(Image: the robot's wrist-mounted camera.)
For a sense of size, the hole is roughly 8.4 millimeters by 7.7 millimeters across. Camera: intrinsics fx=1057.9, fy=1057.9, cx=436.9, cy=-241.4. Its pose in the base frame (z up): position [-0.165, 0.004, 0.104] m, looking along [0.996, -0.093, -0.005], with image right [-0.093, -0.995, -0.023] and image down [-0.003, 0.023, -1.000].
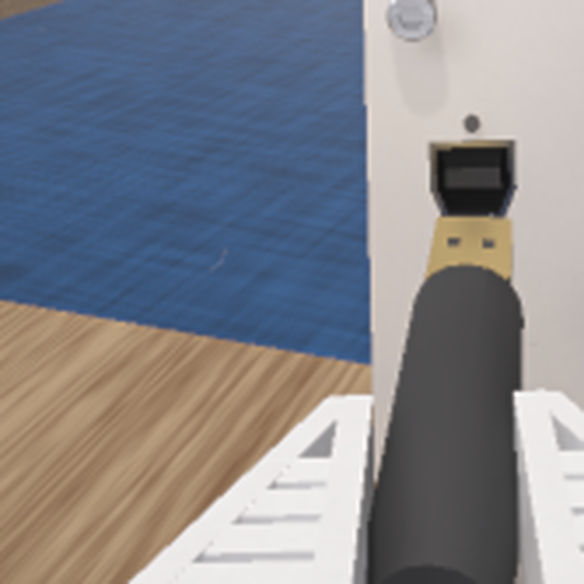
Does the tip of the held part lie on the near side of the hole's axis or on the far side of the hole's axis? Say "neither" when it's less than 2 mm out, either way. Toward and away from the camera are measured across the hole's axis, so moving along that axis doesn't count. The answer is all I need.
Far side
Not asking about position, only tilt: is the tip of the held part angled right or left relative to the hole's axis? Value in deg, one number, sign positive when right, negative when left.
4
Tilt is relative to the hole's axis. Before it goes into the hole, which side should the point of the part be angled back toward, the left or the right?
It should be angled back toward the left.
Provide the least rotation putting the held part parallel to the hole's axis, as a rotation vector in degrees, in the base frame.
[0, 2, 4]
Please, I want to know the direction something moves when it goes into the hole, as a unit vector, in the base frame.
[0.99, -0.11, 0.00]
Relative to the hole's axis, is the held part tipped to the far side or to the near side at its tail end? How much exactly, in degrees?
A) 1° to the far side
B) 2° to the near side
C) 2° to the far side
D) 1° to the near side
C
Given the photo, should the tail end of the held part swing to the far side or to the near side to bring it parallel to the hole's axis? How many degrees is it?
Near side, 2°
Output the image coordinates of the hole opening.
(473, 180)
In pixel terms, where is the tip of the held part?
(475, 250)
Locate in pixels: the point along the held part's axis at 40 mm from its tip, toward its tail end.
(442, 545)
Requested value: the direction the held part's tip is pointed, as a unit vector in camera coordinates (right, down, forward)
[0.09, -0.04, 0.99]
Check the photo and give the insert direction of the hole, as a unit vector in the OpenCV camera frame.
[0.02, -0.01, 1.00]
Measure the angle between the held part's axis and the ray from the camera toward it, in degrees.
27°
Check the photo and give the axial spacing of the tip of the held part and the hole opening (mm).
9 mm
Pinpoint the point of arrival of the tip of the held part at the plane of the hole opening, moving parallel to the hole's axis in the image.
(474, 212)
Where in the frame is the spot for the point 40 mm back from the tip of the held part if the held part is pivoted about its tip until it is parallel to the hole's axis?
(485, 526)
